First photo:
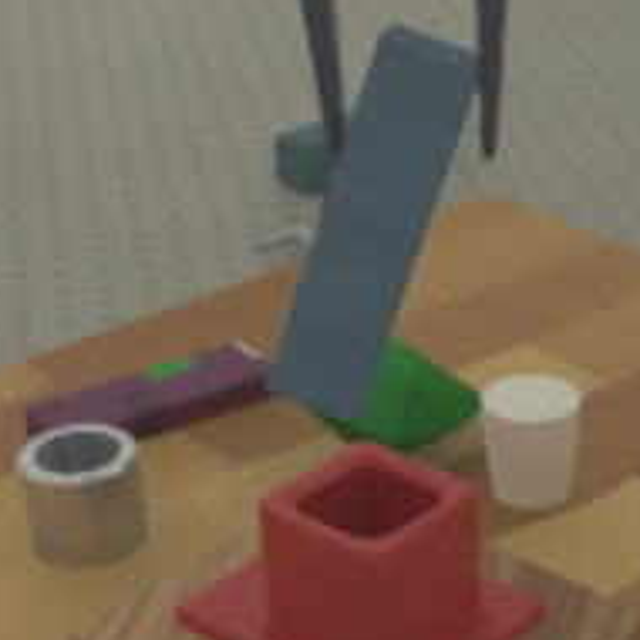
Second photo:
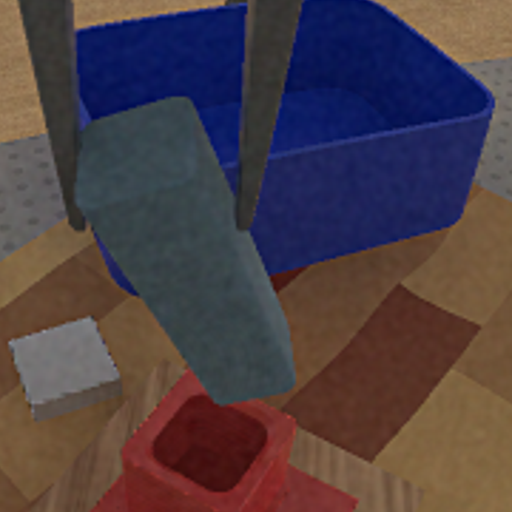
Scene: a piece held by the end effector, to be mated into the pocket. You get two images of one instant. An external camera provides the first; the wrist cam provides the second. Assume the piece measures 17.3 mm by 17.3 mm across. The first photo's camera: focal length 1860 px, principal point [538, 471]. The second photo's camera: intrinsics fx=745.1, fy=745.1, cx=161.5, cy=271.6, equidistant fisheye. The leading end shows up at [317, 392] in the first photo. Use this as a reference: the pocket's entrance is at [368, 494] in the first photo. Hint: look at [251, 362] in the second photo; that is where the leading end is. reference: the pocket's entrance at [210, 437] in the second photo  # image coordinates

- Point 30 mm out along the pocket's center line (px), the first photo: [360, 347]
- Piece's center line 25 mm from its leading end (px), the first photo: [361, 262]
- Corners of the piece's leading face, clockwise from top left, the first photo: [281, 362], [366, 391], [355, 423], [266, 392]
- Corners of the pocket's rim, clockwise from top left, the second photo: [195, 383], [276, 425], [226, 496], [142, 449]
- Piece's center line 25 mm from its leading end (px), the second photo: [215, 296]
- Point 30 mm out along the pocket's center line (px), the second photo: [216, 351]
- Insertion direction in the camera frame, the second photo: [0.01, 0.71, 0.70]
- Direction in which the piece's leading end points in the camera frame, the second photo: [0.34, 0.55, 0.76]
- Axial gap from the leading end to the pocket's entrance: 23 mm
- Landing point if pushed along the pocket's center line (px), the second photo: [243, 424]
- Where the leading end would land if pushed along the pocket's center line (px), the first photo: [325, 502]
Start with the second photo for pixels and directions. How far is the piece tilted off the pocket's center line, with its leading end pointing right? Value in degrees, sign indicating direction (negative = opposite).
18
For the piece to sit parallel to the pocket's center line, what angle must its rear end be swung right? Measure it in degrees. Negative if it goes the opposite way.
18
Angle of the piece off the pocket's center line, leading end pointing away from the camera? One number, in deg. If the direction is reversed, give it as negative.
12
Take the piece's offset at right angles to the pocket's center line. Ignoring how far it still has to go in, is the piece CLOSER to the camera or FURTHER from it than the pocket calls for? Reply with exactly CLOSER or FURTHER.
FURTHER
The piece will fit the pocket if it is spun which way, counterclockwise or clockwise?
clockwise
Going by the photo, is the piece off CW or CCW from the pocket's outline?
It's off 34° CCW.
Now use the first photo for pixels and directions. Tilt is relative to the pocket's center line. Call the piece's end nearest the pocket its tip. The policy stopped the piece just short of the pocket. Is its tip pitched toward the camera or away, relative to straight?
Its tip is pitched toward the camera.
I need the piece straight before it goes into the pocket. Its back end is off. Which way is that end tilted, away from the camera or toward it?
Away from the camera.
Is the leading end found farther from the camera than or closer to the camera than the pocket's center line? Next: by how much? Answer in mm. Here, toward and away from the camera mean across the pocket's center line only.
2 mm closer
